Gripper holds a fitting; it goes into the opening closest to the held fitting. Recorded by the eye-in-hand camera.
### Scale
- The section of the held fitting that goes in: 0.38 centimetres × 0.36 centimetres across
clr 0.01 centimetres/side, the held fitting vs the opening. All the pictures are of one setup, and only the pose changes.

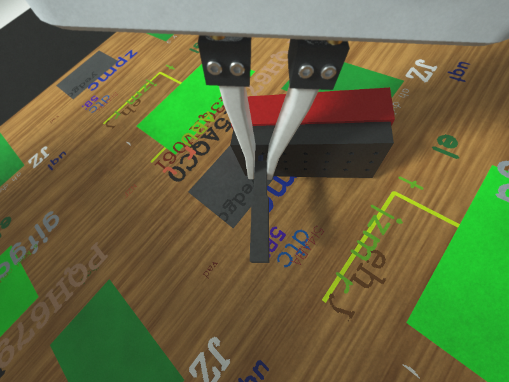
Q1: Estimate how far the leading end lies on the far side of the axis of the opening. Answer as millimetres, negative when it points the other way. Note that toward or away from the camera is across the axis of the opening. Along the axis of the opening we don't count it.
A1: -3

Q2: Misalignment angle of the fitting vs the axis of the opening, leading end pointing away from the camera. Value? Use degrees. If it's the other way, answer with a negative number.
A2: 3.0
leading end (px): (260, 155)
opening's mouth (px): (263, 153)

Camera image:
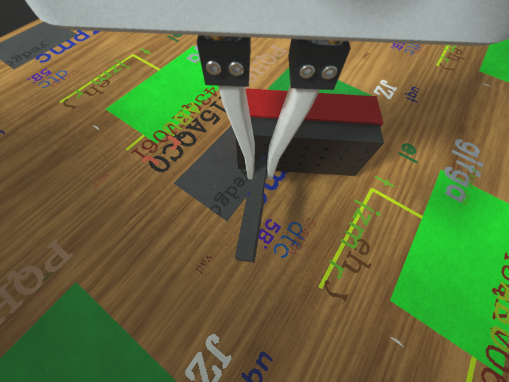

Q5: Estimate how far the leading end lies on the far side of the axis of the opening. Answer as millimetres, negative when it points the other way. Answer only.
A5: -3

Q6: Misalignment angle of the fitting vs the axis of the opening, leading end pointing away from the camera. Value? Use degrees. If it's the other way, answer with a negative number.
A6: 0.2
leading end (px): (263, 155)
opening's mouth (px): (266, 145)

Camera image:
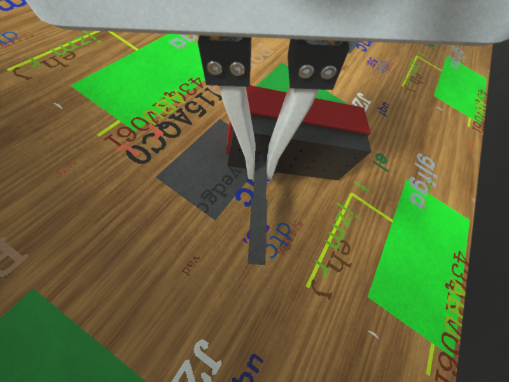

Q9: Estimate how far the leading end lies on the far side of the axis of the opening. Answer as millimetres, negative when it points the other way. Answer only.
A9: -2

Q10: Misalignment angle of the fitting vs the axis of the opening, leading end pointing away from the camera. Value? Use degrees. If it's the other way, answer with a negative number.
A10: -6.6
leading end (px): (261, 155)
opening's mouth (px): (262, 144)
